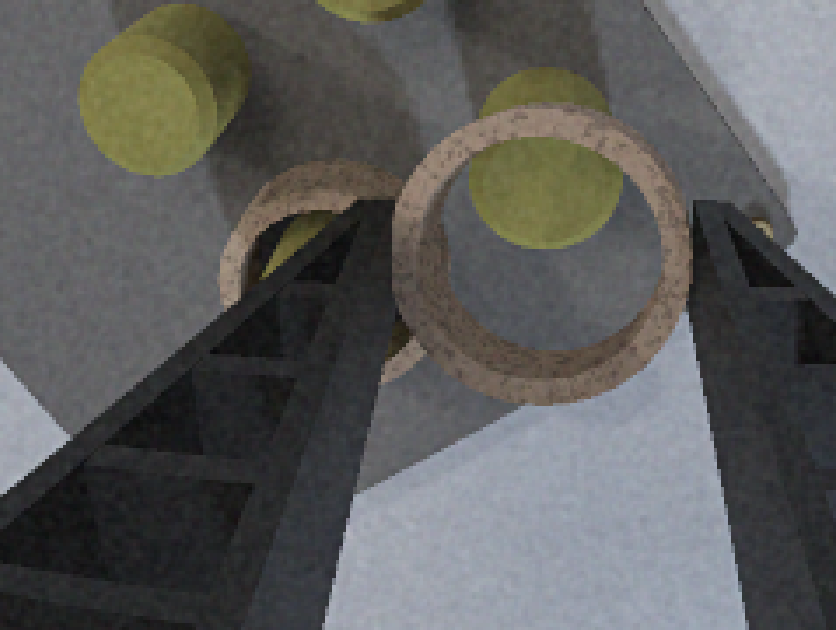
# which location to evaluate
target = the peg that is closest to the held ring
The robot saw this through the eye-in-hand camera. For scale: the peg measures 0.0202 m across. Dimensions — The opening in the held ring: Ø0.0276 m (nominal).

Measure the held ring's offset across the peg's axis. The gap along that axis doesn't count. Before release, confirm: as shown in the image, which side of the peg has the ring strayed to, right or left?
Right
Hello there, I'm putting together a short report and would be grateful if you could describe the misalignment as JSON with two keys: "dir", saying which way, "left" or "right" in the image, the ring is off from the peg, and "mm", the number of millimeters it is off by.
{"dir": "right", "mm": 0.7}
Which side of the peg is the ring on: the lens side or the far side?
the far side
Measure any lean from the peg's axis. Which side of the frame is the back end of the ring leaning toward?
Left
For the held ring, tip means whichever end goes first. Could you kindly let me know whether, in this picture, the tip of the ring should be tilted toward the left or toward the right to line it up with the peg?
The tip should be tilted toward the left.
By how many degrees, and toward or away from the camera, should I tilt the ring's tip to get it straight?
16 degrees, toward the camera.
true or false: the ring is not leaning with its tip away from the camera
false
